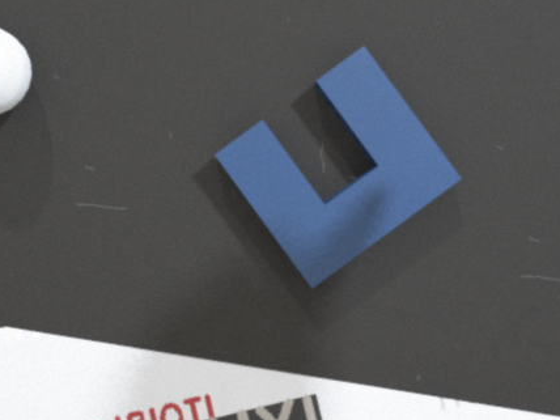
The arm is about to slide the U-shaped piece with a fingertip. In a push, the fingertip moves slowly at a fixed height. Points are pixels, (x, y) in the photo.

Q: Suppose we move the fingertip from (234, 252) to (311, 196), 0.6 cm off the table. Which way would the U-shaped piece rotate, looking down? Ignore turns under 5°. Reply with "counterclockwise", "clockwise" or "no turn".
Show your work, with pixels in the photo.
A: In the photo, it goes mostly right.
The center of mass is at (341, 173).
The push's line passes through the center of mass.
Pushing right, through the center of mass, slides it with almost no turn.
Answer: no turn
